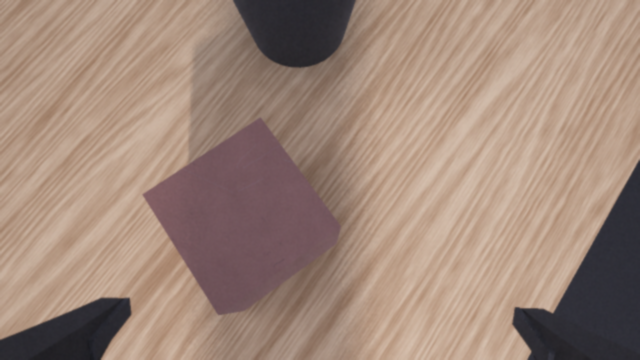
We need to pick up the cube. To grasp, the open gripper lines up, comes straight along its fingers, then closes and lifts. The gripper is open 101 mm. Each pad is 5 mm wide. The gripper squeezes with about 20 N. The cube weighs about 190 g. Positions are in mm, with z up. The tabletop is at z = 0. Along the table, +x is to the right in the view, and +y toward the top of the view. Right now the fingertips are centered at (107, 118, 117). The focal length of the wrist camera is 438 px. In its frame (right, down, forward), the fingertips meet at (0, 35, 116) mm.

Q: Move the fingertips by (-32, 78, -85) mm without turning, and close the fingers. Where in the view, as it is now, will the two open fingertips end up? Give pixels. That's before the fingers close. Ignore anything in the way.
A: (155, 140) and (357, 144)

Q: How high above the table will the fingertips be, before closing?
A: 32 mm

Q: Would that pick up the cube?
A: No.

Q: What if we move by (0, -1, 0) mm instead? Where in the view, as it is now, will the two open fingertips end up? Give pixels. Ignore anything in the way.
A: (130, 308) and (513, 318)

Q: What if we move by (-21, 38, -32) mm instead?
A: (120, 194) and (402, 200)

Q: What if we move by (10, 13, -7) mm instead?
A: (180, 257) and (531, 265)

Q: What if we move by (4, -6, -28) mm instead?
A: (178, 322) and (491, 330)
